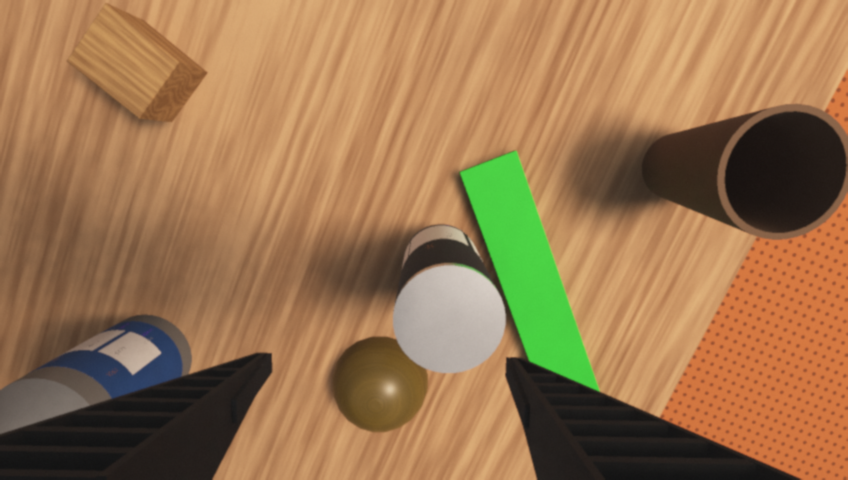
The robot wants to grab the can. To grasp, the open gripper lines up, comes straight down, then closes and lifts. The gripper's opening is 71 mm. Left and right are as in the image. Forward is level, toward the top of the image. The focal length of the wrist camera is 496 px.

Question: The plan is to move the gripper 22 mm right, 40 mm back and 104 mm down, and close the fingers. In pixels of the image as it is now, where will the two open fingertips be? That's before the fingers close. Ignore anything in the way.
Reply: (378, 351) and (514, 353)

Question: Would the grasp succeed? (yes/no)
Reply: no

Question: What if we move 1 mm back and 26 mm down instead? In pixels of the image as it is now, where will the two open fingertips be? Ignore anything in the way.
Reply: (294, 335) and (493, 338)
